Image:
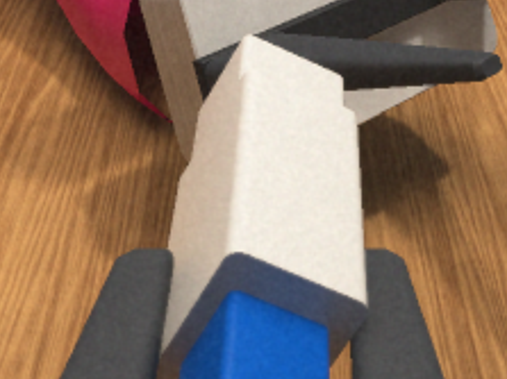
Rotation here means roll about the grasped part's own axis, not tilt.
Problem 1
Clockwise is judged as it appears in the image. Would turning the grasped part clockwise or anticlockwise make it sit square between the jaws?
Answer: Anticlockwise
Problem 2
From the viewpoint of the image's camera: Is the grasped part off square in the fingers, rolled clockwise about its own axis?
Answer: Yes
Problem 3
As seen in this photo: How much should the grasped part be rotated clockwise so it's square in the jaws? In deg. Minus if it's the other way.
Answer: -28
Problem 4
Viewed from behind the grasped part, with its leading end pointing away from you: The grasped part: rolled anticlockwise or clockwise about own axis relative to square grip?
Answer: Clockwise
